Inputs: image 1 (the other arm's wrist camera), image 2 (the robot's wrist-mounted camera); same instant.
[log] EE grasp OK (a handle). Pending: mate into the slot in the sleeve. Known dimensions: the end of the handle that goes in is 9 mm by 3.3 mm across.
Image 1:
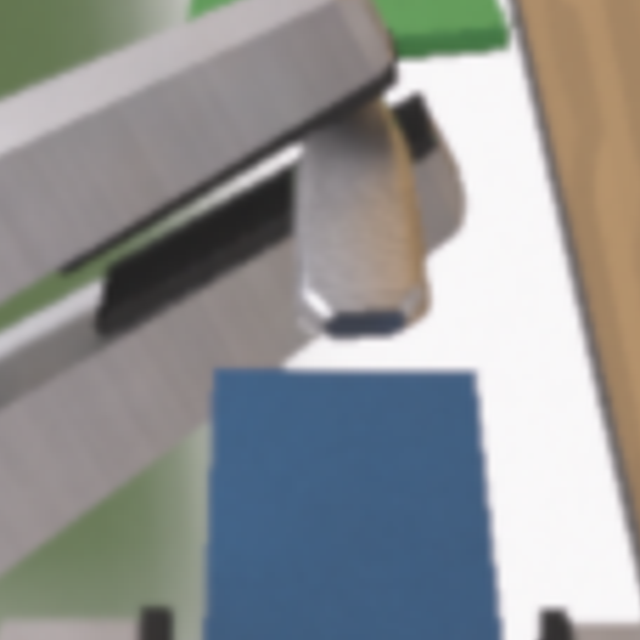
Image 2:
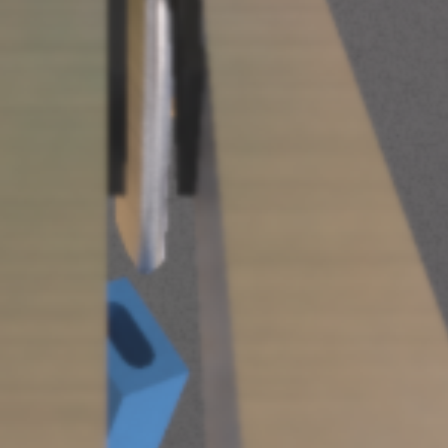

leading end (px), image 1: [365, 325]
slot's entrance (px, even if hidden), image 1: [344, 436]
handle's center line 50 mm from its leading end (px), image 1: [351, 134]
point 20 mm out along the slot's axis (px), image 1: [338, 258]
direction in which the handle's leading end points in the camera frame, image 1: [-0.01, 0.45, -0.90]
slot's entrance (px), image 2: [124, 334]
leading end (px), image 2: [138, 255]
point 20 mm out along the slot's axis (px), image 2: [164, 225]
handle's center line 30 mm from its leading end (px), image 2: [143, 91]
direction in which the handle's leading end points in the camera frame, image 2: [0.00, 0.75, 0.66]
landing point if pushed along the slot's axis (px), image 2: [114, 325]
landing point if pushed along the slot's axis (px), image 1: [370, 446]
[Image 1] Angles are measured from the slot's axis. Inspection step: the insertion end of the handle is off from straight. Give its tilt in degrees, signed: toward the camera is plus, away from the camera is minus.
15°
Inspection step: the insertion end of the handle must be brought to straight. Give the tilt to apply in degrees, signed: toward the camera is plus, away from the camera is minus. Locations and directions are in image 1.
-15°
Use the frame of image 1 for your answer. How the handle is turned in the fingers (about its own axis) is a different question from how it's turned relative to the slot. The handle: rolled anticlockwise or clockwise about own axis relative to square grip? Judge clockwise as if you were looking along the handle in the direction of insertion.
anticlockwise
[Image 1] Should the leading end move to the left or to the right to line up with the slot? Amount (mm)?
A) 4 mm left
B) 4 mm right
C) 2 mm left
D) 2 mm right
C
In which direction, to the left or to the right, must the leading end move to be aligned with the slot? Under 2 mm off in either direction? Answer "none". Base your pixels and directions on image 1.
none
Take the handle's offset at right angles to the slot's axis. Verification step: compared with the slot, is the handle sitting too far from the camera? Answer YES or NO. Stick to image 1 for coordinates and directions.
YES
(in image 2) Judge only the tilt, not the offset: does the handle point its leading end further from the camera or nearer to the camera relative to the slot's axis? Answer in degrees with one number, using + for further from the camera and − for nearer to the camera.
11
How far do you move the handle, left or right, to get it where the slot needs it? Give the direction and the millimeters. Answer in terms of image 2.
2 mm right
